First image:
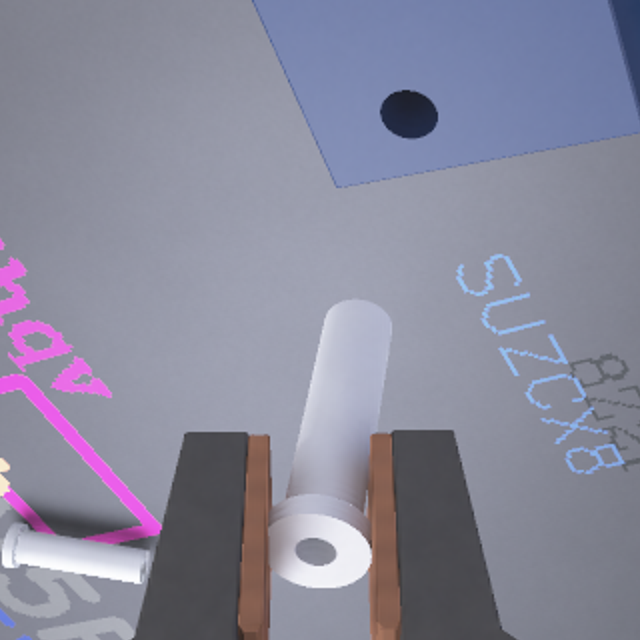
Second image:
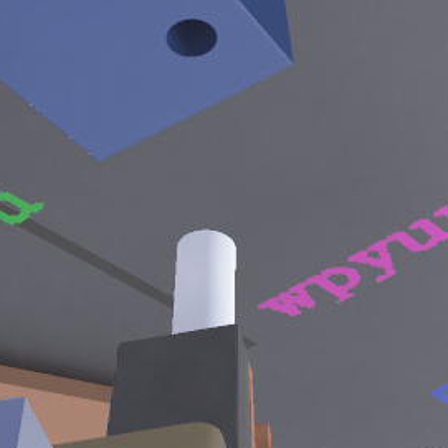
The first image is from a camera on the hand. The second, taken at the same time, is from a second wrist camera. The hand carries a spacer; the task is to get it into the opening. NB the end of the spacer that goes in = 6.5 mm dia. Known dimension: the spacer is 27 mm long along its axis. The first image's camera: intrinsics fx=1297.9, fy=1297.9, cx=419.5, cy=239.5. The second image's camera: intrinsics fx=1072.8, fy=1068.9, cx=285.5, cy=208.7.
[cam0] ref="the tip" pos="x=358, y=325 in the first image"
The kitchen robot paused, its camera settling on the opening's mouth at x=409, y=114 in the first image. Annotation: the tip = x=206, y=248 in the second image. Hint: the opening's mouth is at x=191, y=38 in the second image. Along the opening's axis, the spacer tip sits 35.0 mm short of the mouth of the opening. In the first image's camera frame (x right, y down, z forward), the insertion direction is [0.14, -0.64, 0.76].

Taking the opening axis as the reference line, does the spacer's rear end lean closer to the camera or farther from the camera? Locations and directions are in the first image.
closer
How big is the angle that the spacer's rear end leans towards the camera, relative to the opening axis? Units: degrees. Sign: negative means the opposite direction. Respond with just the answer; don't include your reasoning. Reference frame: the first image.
4
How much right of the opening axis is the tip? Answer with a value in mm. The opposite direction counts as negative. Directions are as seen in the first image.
0.5
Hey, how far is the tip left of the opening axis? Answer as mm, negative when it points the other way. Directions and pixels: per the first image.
-0.5
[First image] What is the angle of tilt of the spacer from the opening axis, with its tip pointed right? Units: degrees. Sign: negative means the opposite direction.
-3
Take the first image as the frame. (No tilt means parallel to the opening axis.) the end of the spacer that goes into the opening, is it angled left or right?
left
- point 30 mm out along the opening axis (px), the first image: x=363, y=288
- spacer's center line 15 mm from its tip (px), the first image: x=337, y=438
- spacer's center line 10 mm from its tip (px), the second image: x=203, y=322
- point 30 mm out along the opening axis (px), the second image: x=202, y=216
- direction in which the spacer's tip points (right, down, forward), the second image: [-0.02, -0.76, 0.65]
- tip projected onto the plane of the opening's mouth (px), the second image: x=193, y=35
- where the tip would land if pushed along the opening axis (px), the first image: x=412, y=117
